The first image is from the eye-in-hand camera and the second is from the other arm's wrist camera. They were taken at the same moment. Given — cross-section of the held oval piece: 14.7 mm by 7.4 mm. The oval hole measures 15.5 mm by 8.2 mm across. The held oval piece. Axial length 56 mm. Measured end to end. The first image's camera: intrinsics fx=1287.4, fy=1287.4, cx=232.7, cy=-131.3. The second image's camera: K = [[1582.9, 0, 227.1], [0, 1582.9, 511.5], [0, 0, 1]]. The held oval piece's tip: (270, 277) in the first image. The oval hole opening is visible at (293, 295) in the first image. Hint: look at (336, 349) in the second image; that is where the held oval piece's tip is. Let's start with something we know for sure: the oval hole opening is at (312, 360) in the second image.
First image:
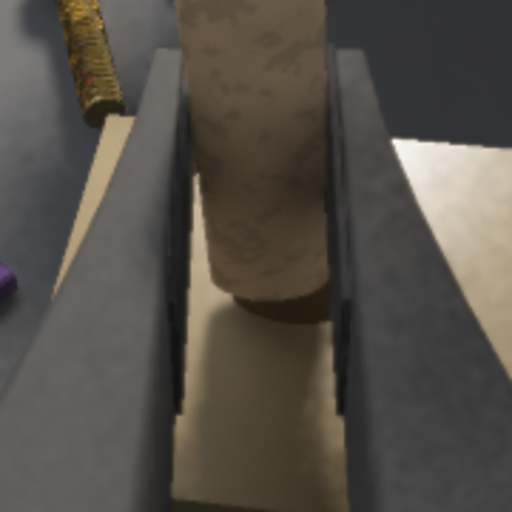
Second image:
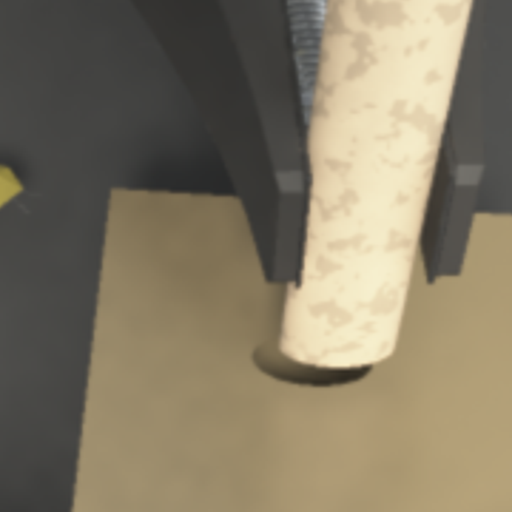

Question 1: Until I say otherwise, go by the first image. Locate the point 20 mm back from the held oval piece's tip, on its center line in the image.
(262, 176)
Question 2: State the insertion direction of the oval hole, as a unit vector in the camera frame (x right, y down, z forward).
[0.03, 0.82, 0.57]
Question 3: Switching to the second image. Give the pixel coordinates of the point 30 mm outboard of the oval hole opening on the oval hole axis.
(336, 195)
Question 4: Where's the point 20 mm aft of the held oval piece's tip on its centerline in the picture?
(357, 232)
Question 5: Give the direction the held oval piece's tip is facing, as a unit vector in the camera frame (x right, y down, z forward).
[-0.07, 0.60, 0.80]
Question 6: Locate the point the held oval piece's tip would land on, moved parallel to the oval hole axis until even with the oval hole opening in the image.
(334, 362)
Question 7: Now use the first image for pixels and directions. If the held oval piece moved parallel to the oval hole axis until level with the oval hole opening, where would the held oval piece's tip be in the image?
(270, 291)
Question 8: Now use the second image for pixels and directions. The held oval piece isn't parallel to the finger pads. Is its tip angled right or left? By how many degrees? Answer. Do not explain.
2.7 degrees left
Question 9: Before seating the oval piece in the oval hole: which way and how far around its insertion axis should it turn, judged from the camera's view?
clockwise 7.3°
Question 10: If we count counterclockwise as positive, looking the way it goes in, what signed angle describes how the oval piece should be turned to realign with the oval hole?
-7.3°
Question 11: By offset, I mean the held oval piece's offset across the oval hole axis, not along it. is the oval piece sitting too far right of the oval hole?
yes
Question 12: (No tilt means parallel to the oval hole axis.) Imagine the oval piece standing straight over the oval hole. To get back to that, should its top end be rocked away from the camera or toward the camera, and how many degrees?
Toward the camera, 5.2 degrees.
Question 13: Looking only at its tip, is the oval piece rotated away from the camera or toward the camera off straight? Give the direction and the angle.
Toward the camera, 5.2°
